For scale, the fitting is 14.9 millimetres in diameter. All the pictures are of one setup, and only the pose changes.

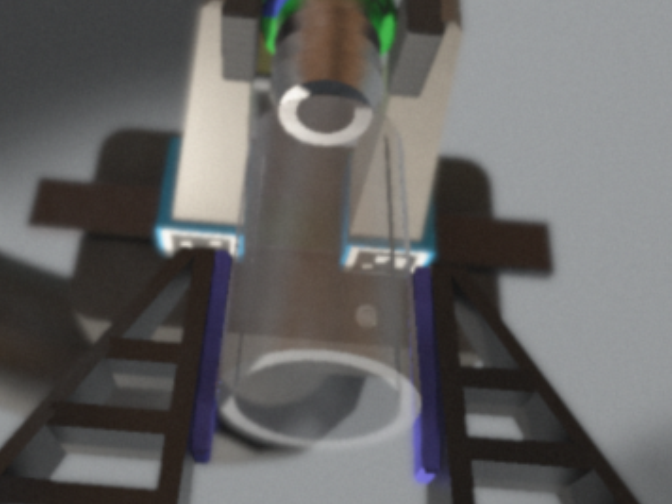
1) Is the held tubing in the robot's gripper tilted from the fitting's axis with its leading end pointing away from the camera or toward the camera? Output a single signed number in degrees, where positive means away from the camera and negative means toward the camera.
0

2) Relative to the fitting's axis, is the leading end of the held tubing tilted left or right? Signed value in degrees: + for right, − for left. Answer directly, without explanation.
0

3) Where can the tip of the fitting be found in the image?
(325, 113)

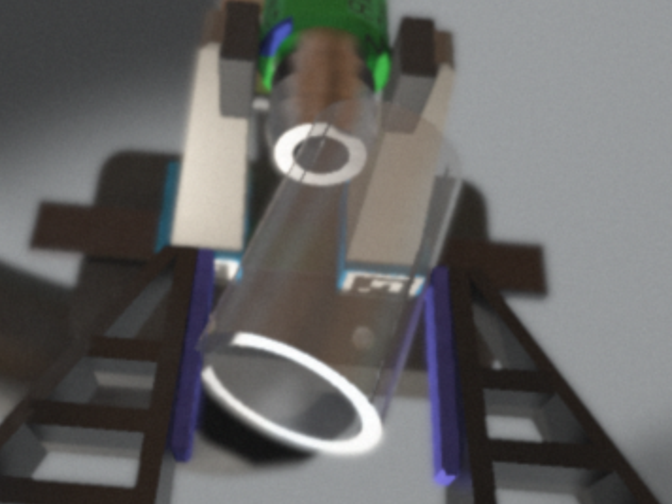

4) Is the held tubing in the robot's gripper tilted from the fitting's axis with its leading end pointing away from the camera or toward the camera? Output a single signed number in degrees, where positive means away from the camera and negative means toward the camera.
0

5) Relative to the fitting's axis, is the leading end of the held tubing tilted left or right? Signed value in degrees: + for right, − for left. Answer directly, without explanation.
+19

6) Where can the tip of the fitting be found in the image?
(320, 155)

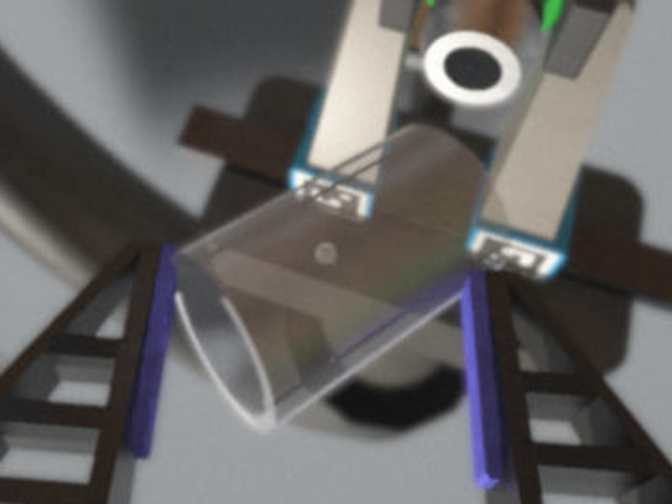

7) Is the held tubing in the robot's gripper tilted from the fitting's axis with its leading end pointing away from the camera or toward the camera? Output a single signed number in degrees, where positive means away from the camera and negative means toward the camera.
+2

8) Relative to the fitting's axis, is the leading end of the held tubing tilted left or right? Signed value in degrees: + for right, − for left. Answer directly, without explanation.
+34

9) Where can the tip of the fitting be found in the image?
(472, 69)
